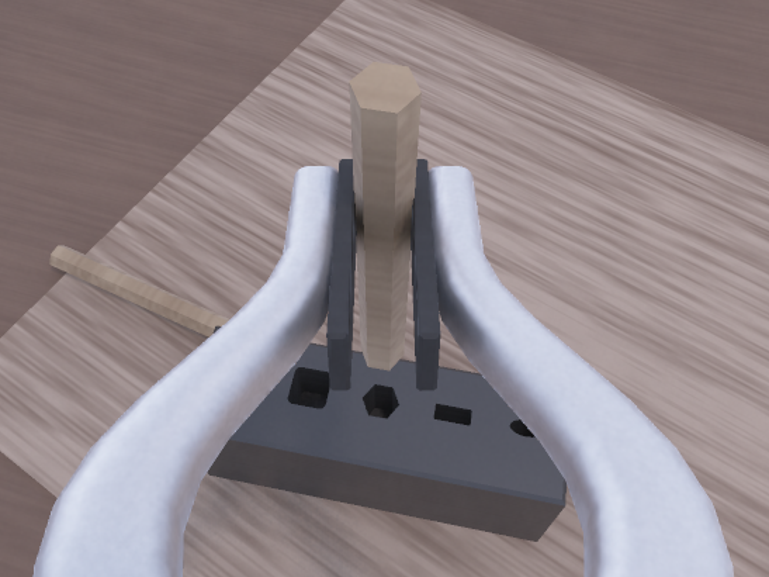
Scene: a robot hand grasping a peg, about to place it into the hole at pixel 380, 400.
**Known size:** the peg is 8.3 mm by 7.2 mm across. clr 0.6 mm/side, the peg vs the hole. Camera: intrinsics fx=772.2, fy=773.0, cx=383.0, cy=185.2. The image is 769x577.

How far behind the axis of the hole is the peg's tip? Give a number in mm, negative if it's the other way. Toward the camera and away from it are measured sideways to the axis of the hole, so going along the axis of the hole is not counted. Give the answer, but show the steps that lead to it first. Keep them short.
Tip at (382, 351), hole at (380, 400)
Gap along the axis ≈ 56.7 mm
Pushed straight in, it lands at (381, 444)
Its miss has a component of 43.5 px toward the viewer
Scale that way ≈ 3.92 px/mm
Offset = 43.5 / 3.92 = 11.1 mm
Answer: -11.1
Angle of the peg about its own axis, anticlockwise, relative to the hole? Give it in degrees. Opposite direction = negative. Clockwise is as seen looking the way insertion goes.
0
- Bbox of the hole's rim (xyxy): [363, 384, 398, 418]
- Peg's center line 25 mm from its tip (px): (382, 288)
